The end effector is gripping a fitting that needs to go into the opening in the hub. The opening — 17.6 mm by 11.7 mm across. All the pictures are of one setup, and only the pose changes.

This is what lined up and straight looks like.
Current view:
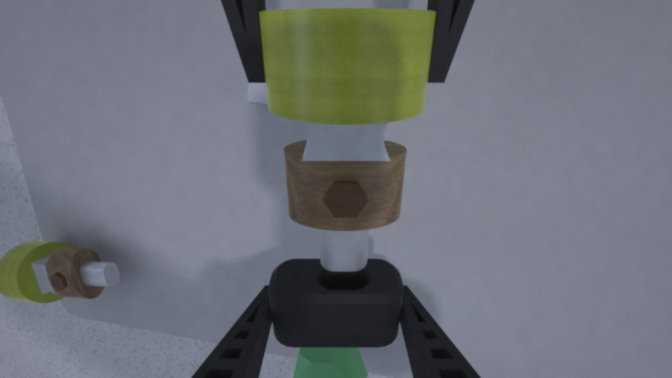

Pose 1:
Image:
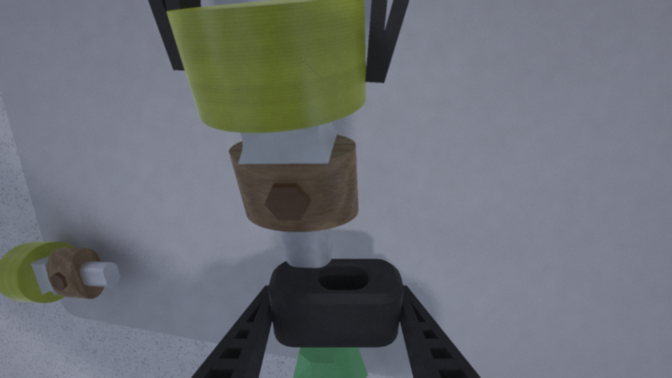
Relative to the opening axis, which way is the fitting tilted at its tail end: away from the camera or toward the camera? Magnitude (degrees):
toward, 5.6 degrees
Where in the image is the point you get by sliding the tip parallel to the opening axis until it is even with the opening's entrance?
(310, 276)
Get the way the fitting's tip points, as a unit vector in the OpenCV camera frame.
[0.07, 0.84, 0.53]
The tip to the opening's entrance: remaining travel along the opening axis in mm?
8 mm

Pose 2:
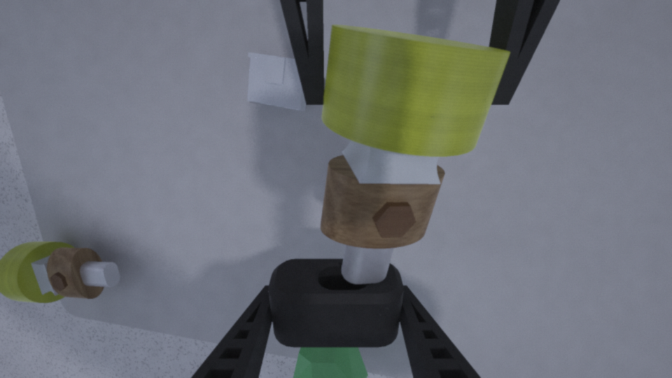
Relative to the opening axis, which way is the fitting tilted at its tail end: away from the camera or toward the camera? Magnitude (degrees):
toward, 1.9 degrees
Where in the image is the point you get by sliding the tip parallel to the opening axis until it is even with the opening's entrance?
(363, 276)
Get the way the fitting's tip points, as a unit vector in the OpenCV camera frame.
[-0.13, 0.87, 0.48]
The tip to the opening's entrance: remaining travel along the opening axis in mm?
1 mm

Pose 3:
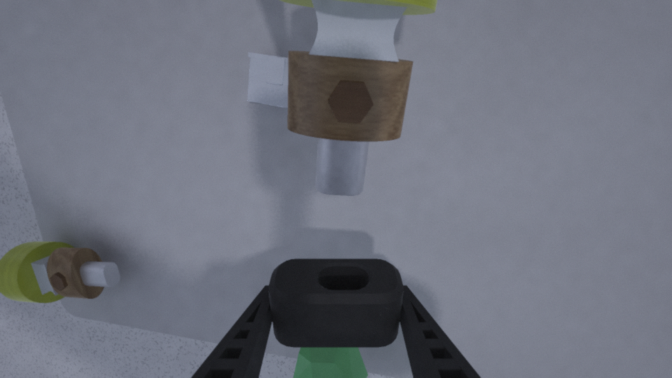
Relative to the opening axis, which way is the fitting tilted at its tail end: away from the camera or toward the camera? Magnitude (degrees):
away, 1.4 degrees
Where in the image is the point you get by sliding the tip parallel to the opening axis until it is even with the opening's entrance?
(338, 259)
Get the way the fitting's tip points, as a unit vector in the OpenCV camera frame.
[-0.08, 0.90, 0.43]
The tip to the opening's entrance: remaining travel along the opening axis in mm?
29 mm

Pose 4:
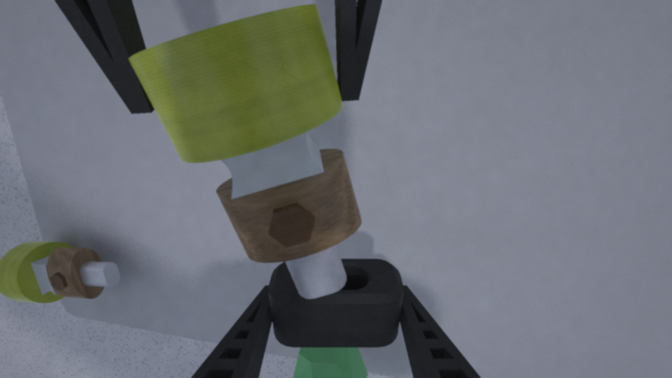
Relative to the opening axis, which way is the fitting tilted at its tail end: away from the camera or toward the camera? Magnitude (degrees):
away, 0.3 degrees
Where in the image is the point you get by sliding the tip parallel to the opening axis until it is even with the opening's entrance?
(323, 295)
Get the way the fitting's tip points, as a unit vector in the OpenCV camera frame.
[0.26, 0.86, 0.43]
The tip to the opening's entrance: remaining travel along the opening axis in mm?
4 mm

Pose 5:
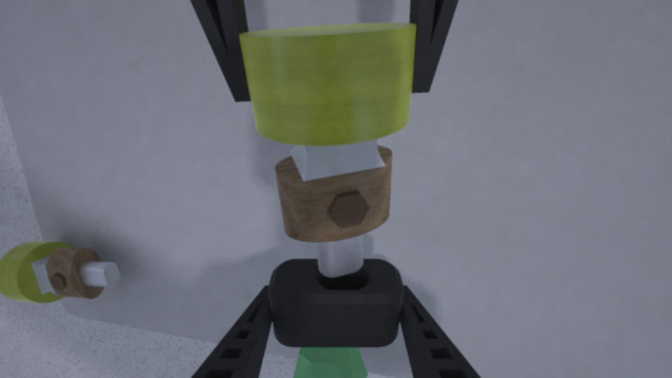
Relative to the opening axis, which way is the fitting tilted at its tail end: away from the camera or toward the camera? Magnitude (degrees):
toward, 3.2 degrees
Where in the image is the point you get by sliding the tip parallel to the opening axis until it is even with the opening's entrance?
(340, 271)
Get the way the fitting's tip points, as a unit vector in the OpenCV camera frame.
[0.05, 0.87, 0.50]
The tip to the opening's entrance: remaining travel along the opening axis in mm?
3 mm

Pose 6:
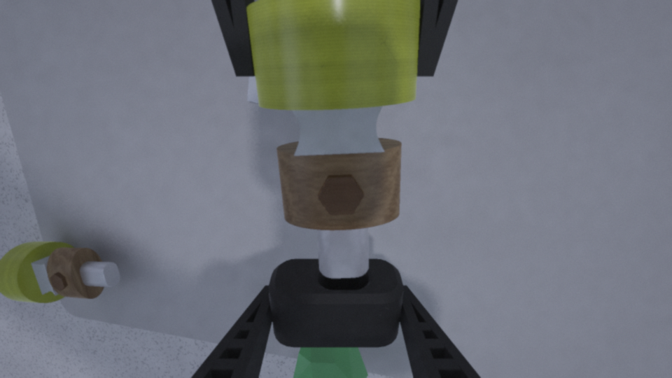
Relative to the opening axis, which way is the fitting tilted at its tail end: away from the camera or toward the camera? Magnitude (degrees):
away, 5.6 degrees
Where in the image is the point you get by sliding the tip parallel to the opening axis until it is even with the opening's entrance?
(343, 286)
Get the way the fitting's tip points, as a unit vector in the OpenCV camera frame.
[0.04, 0.93, 0.36]
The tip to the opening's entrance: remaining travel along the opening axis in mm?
7 mm

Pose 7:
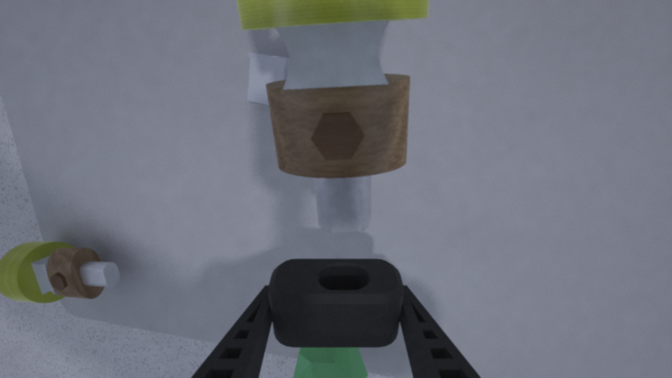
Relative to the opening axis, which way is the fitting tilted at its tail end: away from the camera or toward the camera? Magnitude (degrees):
toward, 0.3 degrees
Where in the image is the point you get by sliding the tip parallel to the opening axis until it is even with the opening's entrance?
(343, 286)
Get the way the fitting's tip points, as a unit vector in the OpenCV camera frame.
[0.06, 0.89, 0.45]
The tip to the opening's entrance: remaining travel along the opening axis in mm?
24 mm
